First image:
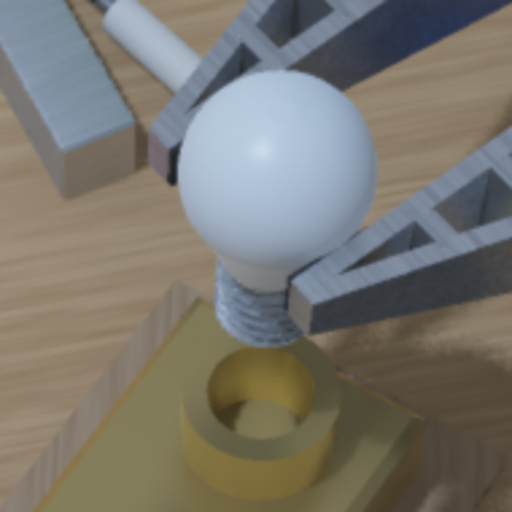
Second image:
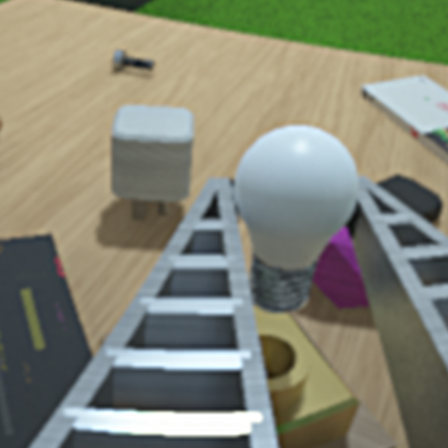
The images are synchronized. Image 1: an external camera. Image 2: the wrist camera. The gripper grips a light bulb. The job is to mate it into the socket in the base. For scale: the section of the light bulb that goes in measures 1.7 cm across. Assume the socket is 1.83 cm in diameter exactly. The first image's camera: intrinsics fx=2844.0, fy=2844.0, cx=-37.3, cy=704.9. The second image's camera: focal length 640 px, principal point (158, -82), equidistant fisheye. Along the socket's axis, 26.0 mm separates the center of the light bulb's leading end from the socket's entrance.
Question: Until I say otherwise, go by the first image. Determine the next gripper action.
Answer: It's lined up and straight, so guide it straight in.
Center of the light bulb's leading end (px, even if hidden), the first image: (266, 306)
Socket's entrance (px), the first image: (261, 392)
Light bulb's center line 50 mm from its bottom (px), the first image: (282, 112)
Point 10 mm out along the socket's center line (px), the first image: (263, 359)
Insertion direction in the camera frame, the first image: [0.05, 0.43, 0.90]
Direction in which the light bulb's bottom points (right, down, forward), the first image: [0.05, 0.43, 0.90]
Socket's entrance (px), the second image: (265, 356)
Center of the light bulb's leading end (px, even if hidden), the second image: (277, 294)
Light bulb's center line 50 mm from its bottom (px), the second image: (303, 136)
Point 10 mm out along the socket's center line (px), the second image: (269, 334)
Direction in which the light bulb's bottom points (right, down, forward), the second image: [-0.03, 0.98, 0.18]
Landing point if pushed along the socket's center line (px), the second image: (265, 355)
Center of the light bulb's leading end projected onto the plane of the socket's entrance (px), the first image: (259, 392)
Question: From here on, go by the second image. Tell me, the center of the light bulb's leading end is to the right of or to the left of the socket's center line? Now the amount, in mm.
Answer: 0 mm
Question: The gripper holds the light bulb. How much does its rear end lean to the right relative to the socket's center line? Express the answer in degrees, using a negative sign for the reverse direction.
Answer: 0.0
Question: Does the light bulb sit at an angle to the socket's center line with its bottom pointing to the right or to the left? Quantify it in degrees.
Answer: 0.0°
